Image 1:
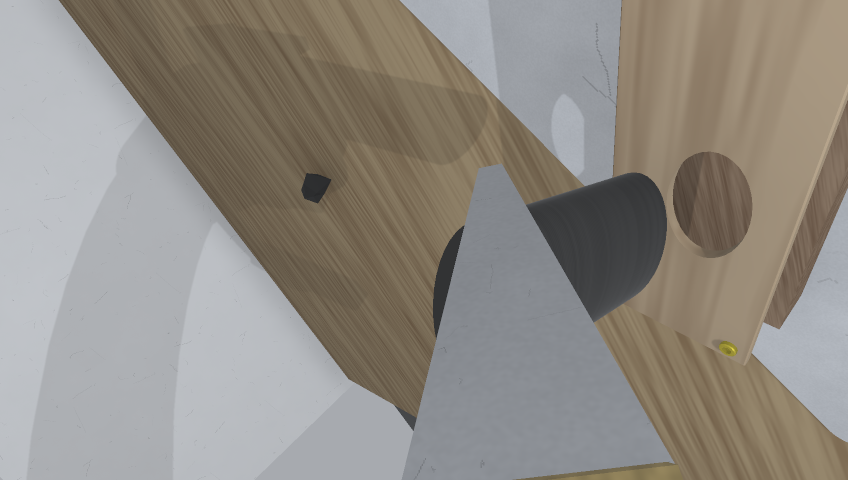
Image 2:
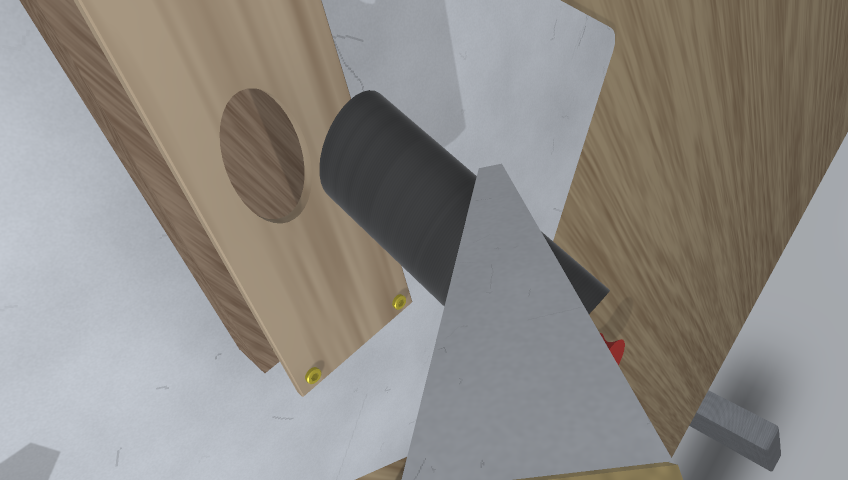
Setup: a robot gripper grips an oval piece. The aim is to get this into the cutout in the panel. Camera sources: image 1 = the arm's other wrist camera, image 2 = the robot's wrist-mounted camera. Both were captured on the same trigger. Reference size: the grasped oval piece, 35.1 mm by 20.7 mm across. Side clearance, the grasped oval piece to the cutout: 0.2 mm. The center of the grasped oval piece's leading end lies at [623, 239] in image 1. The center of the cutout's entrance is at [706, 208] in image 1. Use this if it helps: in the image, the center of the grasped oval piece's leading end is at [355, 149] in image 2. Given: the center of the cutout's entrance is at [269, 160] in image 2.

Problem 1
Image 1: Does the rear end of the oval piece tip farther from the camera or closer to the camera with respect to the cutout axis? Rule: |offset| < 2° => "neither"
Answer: closer
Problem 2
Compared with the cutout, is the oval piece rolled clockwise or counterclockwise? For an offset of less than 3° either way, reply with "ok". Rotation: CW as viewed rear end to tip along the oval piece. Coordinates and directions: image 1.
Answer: counterclockwise
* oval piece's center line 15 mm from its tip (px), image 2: [402, 192]
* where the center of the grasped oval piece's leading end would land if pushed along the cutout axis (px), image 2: [307, 130]
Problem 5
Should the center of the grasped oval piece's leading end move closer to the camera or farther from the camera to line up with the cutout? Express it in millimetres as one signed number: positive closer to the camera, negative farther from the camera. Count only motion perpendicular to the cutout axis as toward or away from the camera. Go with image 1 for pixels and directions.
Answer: 5.9
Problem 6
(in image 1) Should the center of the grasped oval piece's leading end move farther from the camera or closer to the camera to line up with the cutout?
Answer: closer
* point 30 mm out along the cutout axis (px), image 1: [644, 283]
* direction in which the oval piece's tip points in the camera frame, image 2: [-0.71, -0.66, 0.26]
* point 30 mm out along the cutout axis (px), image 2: [347, 199]
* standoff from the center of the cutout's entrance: 18.9 mm
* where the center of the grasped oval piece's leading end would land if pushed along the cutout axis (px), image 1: [661, 196]
